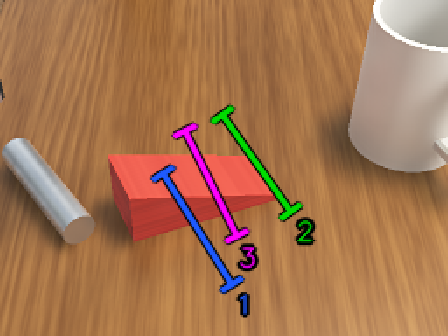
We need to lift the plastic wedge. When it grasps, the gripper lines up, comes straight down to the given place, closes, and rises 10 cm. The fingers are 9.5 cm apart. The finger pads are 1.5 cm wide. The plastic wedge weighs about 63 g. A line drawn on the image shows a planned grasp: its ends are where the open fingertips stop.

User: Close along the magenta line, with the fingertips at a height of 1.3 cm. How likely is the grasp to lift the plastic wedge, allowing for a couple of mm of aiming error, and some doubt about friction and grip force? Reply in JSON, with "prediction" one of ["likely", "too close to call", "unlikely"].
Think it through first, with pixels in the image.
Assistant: Open fingertips: (185, 130) and (236, 236)
Way in: clear.
The fingers overlap it by 0.6 cm from their tips.
Width at the pads: 3.8 cm
Once gripped, the pads press on it head-on.
Weight: about 63 g
Center of mass: (177, 190), 2.0 cm horizontally from the middle of where it's gripped
The pads can hold that.
Answer: {"prediction": "likely"}
